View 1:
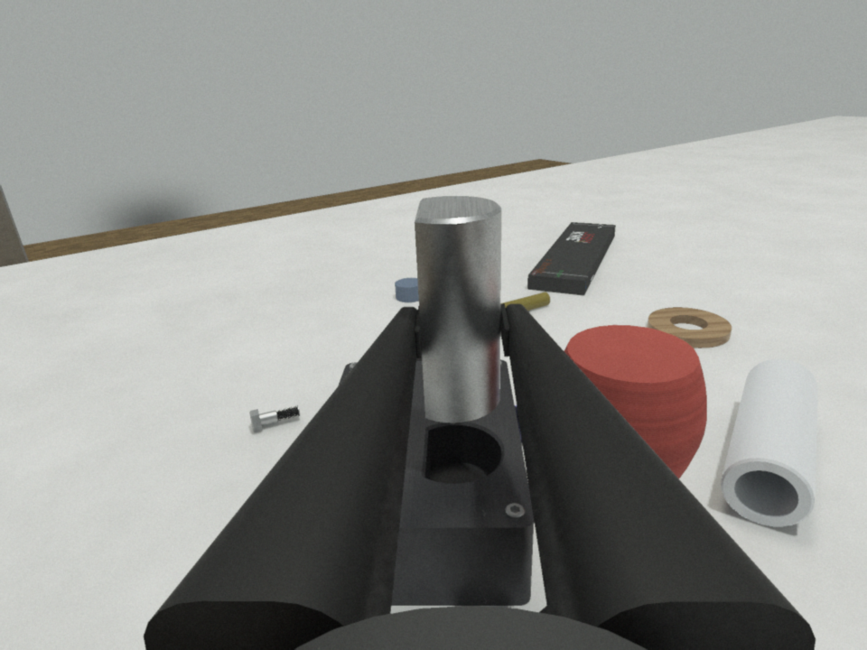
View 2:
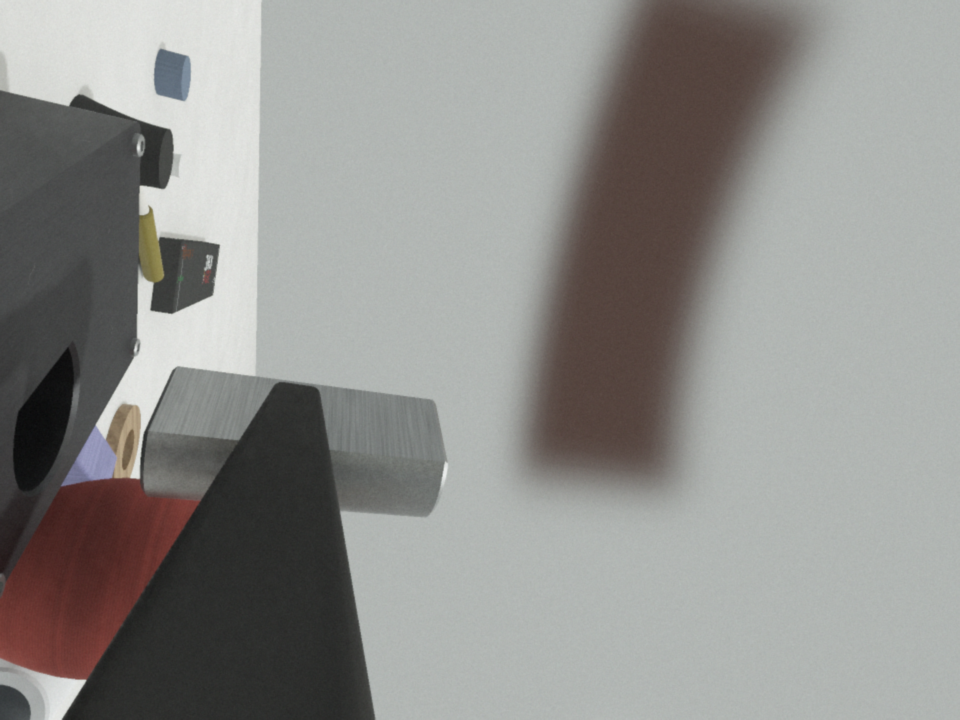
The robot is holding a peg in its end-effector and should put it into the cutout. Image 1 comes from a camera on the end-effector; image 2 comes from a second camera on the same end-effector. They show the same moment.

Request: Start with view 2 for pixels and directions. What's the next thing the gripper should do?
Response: It's lined up and straight, so guide it straight in.
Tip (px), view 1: (453, 398)
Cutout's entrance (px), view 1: (454, 449)
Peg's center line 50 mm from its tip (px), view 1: (449, 256)
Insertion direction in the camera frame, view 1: [0.04, 0.91, 0.42]
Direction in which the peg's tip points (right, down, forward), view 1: [0.04, 0.91, 0.42]
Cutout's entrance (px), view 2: (50, 414)
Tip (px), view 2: (157, 427)
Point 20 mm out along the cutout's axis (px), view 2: (151, 425)
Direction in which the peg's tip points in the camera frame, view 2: [-0.95, -0.15, -0.29]
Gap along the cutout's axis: 21.3 mm
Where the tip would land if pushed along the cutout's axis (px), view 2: (50, 415)
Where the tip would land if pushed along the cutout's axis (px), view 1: (455, 450)

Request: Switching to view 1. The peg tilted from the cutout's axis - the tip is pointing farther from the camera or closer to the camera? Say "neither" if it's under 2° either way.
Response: neither
